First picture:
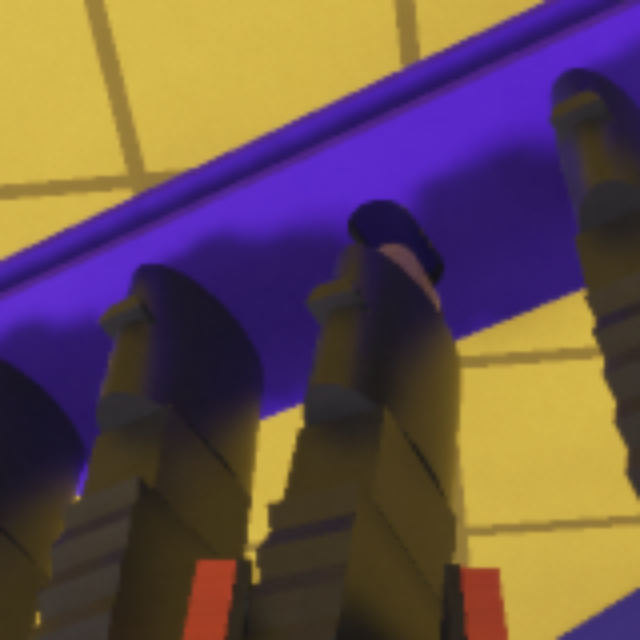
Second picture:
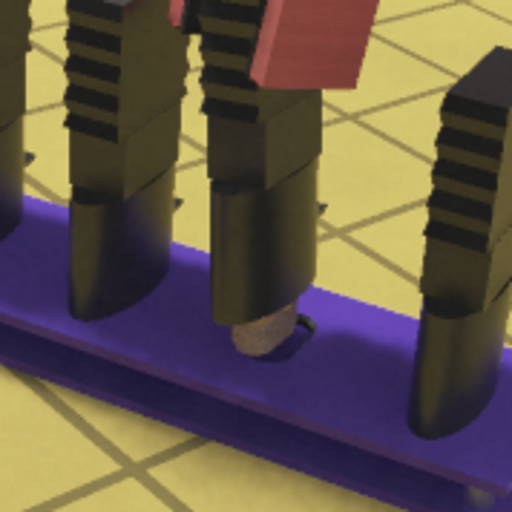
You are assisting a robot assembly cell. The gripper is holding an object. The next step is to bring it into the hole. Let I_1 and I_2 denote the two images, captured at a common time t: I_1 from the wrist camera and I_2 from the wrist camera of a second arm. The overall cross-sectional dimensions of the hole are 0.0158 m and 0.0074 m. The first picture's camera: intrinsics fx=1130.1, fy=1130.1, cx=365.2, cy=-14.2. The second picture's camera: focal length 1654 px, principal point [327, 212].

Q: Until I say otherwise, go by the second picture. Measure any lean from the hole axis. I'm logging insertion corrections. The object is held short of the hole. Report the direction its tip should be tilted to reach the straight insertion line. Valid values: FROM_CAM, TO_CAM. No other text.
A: FROM_CAM

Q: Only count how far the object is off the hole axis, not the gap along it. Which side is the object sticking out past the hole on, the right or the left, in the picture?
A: left

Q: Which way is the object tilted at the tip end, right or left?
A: Right

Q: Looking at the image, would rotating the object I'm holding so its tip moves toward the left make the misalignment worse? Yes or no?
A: No

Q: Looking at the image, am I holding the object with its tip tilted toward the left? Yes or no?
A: No

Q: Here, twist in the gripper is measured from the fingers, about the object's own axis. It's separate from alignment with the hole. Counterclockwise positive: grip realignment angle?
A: -28°

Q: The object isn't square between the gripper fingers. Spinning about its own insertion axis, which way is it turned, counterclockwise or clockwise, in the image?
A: counterclockwise

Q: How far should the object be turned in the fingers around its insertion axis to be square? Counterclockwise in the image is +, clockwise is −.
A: -28°

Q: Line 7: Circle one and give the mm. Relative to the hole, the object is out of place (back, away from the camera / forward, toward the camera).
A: Forward, toward the camera, 3.6 mm

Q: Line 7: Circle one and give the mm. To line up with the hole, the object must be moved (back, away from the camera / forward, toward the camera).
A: Back, away from the camera, 3.6 mm

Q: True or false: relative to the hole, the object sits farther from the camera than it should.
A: False
